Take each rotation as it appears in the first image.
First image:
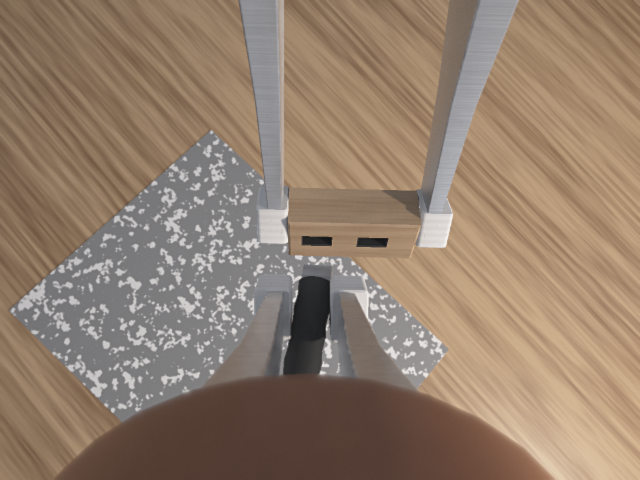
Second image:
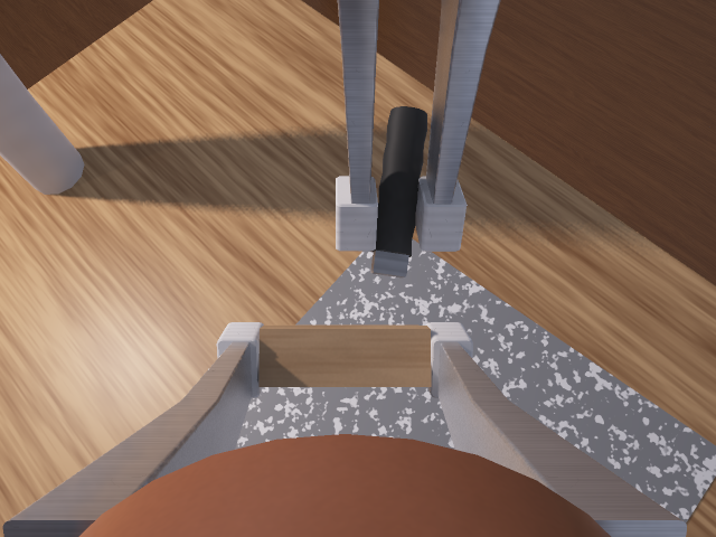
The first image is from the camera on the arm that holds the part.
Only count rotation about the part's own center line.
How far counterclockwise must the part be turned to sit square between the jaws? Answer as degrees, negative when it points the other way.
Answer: -6
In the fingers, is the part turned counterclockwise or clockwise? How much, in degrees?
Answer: counterclockwise, 6 deg
